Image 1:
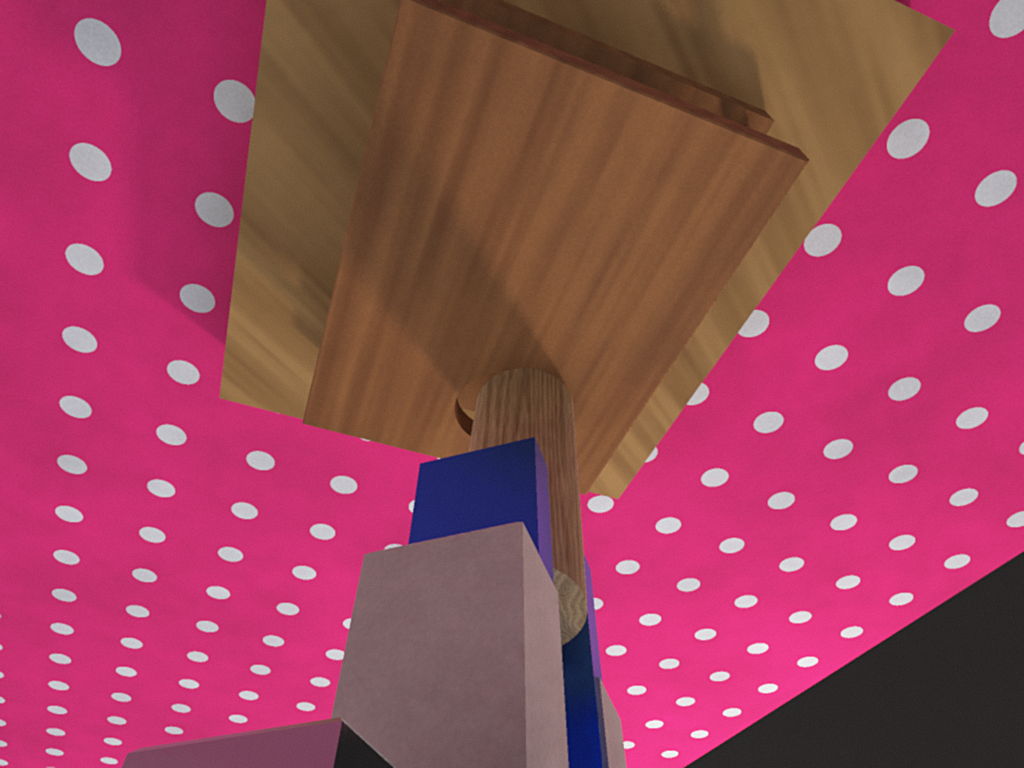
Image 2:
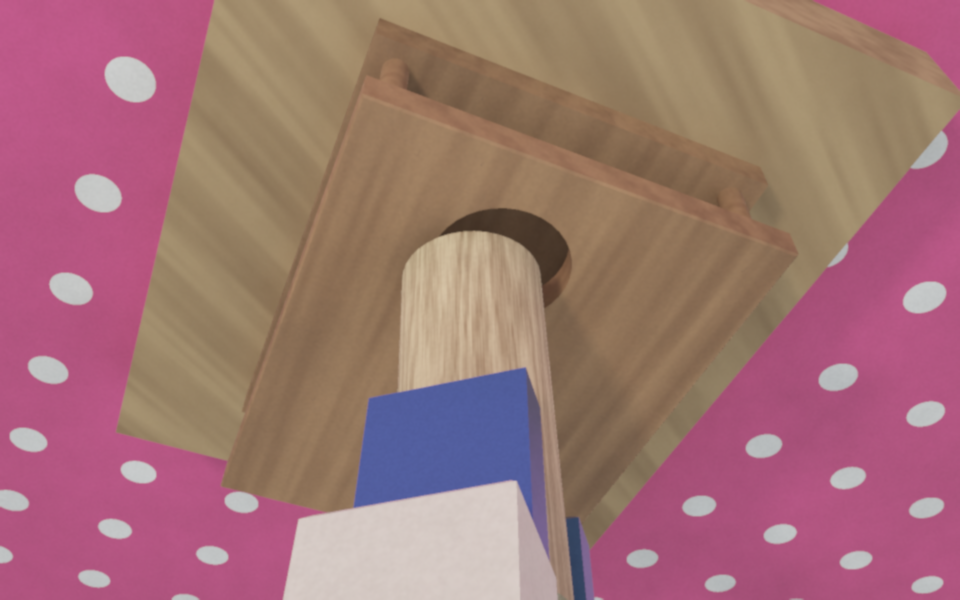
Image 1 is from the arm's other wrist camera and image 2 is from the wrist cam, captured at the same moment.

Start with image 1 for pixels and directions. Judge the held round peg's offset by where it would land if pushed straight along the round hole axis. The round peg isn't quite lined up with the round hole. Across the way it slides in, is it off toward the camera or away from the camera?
toward

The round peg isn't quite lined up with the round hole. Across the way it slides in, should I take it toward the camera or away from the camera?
away

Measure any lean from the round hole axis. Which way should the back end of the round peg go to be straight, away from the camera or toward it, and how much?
Away from the camera, 8 degrees.

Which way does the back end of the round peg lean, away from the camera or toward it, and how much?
Toward the camera, 8 degrees.

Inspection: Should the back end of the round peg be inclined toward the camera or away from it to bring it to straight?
The back end should be inclined 8° away from the camera.

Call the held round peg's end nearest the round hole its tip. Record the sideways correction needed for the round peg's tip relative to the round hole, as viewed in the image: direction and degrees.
Left, 2°

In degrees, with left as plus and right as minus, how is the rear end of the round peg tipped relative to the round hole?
+2°

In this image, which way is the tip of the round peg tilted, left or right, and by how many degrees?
Right, 2 degrees

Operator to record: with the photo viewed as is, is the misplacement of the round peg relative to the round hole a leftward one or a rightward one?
Rightward

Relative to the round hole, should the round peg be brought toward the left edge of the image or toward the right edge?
It should be brought toward the left edge.
